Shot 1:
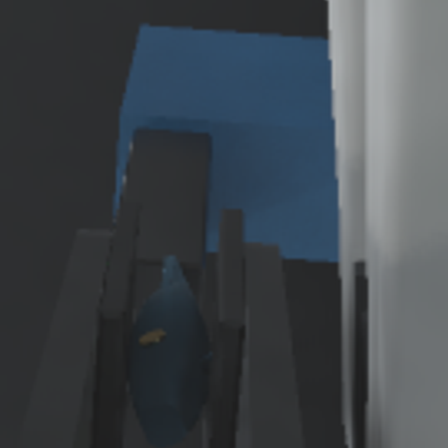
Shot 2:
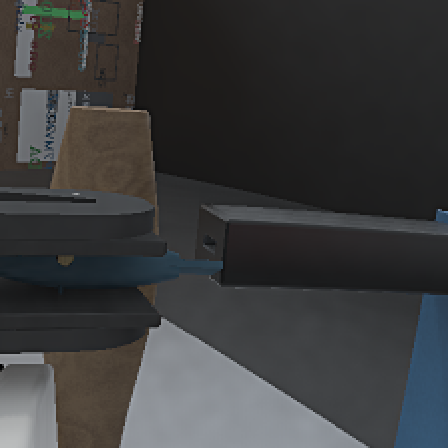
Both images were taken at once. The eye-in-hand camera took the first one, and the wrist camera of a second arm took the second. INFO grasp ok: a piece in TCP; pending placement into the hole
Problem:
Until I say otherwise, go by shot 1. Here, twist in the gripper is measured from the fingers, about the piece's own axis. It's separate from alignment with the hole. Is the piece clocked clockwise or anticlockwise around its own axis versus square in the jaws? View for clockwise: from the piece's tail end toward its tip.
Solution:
Anticlockwise
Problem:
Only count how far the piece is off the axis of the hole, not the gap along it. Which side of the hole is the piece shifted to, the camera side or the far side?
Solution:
The camera side, 5.8 mm.
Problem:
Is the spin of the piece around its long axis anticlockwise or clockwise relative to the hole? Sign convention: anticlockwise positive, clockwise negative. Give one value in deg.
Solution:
24.7
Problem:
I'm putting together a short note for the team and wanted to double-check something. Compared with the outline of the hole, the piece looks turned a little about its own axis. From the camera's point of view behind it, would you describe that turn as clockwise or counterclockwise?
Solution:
Counterclockwise
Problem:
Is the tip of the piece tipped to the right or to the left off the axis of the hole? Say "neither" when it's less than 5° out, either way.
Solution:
neither
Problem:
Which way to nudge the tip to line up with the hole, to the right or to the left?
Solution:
Left
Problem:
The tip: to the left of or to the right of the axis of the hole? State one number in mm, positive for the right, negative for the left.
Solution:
2.3
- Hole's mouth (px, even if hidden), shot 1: (151, 326)
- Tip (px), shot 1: (179, 277)
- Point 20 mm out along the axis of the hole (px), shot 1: (140, 413)
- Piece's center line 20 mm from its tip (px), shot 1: (169, 361)
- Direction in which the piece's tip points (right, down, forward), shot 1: [0.05, -0.33, 0.94]
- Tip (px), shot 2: (217, 268)
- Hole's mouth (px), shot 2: (209, 243)
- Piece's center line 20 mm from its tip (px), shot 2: (83, 263)
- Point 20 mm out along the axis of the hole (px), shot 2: (79, 239)
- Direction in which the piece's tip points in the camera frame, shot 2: [0.95, -0.01, 0.31]
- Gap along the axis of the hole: 0.2 mm
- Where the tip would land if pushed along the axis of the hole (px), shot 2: (218, 268)
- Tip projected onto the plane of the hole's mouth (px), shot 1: (179, 277)
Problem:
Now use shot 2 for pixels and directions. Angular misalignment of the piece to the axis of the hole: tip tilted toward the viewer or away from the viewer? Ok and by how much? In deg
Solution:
0.3° toward
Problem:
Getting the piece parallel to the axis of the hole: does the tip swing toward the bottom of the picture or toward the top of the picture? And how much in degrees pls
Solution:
0.6° up
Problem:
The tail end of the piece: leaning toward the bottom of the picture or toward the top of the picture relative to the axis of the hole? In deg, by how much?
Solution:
0.6° up
